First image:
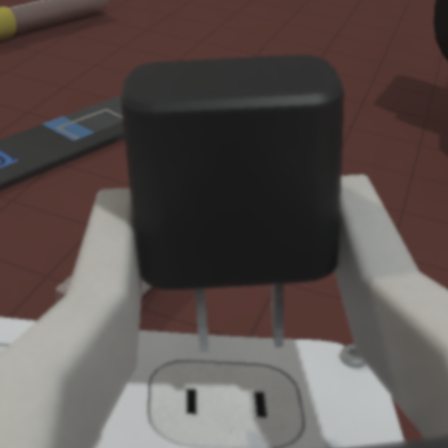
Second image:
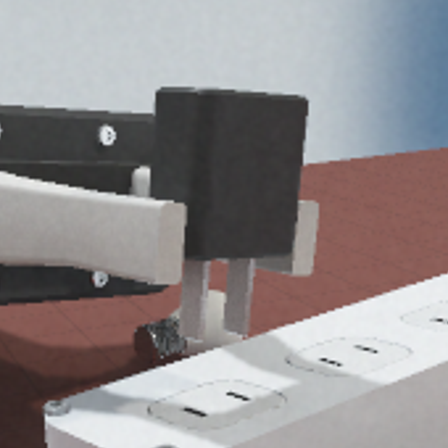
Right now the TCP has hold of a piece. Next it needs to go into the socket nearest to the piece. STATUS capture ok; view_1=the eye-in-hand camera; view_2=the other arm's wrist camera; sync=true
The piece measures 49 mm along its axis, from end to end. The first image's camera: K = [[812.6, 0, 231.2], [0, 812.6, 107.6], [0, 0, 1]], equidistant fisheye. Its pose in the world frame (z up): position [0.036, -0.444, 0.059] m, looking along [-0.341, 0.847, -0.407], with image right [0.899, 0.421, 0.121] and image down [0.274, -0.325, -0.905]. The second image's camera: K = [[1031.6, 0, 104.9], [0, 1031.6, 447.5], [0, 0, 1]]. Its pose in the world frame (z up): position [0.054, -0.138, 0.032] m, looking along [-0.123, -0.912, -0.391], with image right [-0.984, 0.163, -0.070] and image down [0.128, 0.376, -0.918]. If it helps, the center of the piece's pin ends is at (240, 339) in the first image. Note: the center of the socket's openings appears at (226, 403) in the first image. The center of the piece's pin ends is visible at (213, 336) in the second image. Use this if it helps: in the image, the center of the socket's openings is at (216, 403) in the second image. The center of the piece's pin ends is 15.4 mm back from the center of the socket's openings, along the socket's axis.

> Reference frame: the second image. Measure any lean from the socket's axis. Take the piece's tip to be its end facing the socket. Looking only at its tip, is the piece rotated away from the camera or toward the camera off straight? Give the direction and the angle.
Toward the camera, 6°
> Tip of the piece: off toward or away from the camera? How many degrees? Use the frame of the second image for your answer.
Toward, 6°
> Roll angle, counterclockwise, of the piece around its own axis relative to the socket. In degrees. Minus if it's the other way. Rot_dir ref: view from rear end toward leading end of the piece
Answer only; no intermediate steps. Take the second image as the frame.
0
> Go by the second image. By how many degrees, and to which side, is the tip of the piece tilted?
6° to the left
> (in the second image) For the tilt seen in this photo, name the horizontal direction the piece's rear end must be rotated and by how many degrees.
Left, 6°
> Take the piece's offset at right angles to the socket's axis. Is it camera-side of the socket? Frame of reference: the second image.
Yes.
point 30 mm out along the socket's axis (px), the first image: (247, 273)
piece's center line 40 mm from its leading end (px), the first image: (233, 131)
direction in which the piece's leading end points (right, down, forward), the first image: [0.03, 0.91, 0.42]
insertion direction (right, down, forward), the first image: [-0.12, 0.91, 0.41]
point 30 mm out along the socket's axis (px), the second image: (212, 267)
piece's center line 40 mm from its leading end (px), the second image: (230, 137)
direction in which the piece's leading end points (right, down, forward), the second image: [-0.05, 0.95, 0.30]
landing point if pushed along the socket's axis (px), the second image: (215, 405)
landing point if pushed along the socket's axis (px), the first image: (229, 401)
